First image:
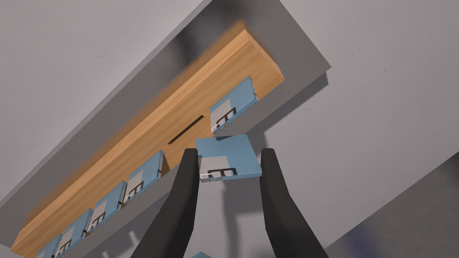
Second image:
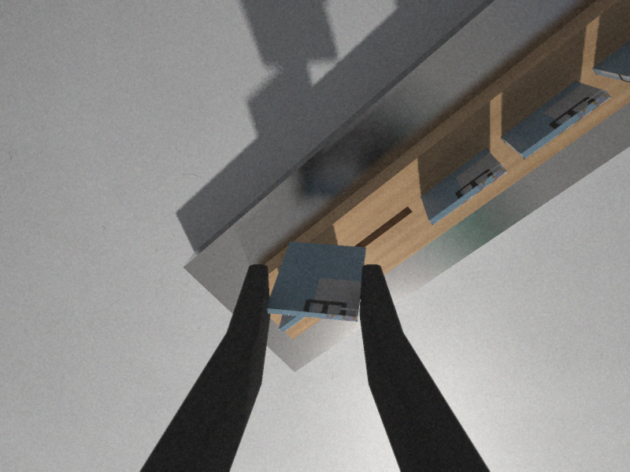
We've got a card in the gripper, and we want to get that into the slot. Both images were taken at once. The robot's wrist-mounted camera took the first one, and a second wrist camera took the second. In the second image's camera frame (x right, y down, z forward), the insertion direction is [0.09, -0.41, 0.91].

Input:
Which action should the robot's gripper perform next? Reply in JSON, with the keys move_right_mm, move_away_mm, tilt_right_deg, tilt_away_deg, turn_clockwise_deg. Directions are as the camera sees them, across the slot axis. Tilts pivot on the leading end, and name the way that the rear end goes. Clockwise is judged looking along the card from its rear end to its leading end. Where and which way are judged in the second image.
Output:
{"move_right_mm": 16.6, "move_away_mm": -1.7, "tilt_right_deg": 4, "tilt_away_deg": -9, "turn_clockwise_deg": -42}
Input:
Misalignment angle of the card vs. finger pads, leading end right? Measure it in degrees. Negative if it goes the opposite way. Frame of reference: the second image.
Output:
+9
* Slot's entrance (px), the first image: (185, 131)
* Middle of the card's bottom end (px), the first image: (220, 138)
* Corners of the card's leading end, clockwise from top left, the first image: (194, 138), (246, 134), (246, 138), (195, 142)
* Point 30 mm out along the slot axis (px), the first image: (184, 173)
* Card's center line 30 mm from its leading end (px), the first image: (231, 174)
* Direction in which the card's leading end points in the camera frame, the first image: [-0.16, -0.44, 0.88]
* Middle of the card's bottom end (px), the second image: (327, 246)
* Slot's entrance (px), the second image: (380, 231)
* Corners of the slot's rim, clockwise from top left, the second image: (349, 250), (407, 206), (412, 211), (353, 255)
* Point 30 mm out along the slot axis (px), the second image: (383, 275)
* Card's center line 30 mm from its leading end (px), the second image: (312, 309)
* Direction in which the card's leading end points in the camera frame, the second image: [0.16, -0.53, 0.83]
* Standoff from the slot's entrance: 10 mm
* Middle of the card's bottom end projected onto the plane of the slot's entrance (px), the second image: (329, 234)
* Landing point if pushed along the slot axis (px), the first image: (219, 126)
